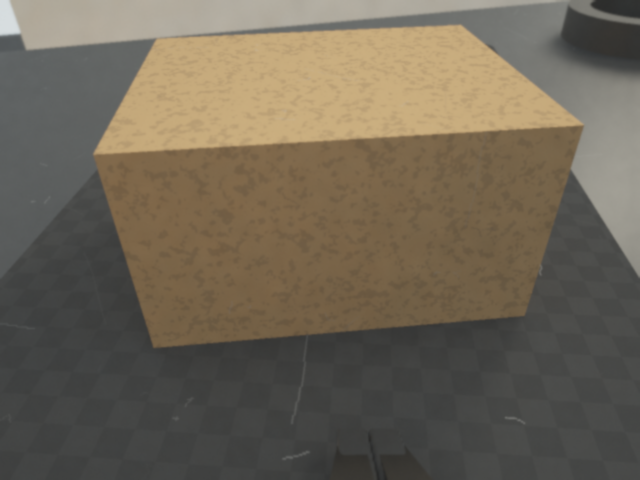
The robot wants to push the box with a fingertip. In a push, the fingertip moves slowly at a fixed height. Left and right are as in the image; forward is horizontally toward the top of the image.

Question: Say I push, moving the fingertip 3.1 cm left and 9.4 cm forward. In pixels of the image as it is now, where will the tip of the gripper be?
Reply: [271, 227]

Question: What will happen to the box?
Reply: It slides, and turns clockwise by about 25° (seen from above).
